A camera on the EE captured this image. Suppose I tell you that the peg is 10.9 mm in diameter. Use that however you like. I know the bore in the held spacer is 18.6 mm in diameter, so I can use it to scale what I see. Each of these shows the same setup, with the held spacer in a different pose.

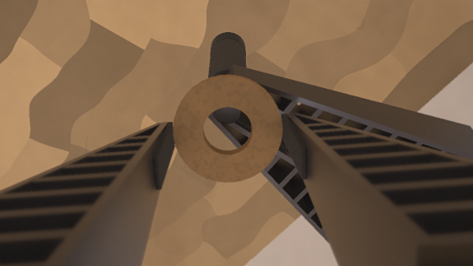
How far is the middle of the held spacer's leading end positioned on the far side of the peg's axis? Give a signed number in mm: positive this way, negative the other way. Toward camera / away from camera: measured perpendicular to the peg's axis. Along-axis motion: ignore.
+2.2
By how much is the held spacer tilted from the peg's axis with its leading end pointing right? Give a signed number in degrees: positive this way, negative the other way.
-1.3
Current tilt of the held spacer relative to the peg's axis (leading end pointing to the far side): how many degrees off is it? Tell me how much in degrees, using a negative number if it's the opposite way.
+18.9
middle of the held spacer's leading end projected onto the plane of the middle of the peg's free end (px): (227, 117)
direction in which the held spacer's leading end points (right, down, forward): [-0.01, -0.27, 0.96]
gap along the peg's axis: 7.4 mm

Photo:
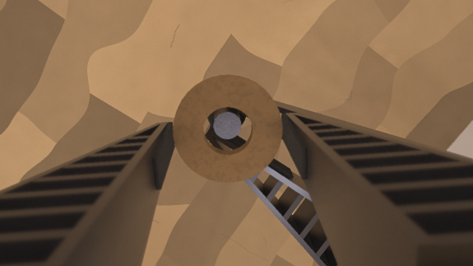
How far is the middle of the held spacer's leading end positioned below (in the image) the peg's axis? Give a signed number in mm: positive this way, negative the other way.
0.0
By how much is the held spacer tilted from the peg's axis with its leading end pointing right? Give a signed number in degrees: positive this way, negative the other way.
0.0
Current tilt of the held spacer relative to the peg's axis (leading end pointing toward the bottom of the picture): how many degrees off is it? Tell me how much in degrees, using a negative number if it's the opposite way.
0.0
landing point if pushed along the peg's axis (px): (227, 125)
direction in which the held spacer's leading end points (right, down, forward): [-0.01, -0.27, 0.96]
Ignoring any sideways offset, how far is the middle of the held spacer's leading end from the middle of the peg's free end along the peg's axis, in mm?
Hard to tell from nearly end-on: roughly 0 to 7 mm. A look from the side would help.

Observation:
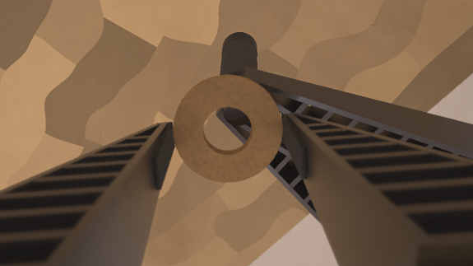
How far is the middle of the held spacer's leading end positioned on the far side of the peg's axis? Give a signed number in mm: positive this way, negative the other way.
+0.5
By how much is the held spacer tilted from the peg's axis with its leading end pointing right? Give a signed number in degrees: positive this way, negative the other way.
-2.4
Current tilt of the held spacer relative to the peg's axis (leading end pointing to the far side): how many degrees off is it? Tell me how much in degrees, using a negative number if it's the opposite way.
+20.3
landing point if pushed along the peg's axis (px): (228, 115)
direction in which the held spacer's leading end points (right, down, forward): [-0.01, -0.27, 0.96]
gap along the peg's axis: 8.4 mm

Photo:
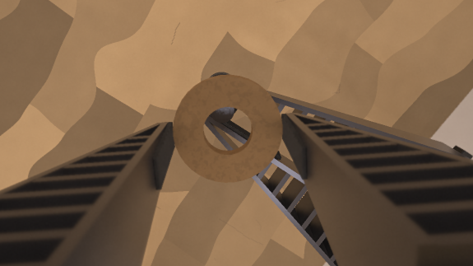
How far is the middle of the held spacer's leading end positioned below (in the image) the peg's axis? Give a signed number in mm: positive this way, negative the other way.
+0.4
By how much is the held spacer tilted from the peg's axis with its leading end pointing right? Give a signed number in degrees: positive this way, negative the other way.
-0.1
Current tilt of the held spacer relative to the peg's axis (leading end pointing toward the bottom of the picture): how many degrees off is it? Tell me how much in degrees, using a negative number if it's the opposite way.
+0.2
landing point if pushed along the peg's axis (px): (226, 111)
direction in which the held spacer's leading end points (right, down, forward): [-0.01, -0.26, 0.96]
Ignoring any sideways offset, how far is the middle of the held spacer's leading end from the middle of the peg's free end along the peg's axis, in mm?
Hard to tell from nearly end-on: roughly 11 to 32 mm. A look from the side would help.

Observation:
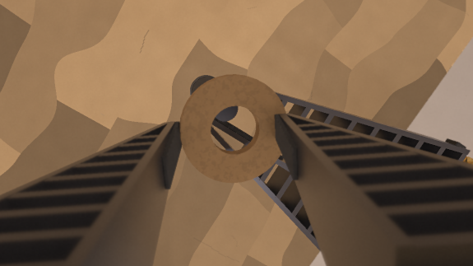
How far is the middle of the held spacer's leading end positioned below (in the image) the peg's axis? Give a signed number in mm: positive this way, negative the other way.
+5.3
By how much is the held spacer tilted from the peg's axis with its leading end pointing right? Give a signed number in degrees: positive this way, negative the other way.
0.0
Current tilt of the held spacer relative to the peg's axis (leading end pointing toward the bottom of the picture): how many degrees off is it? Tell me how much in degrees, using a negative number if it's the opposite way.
0.0
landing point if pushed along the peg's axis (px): (226, 121)
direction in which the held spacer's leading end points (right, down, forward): [-0.17, -0.20, 0.97]
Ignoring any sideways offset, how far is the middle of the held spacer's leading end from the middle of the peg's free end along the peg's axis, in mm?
Hard to tell from nearly end-on: roughly 0 to 19 mm. A look from the side would help.
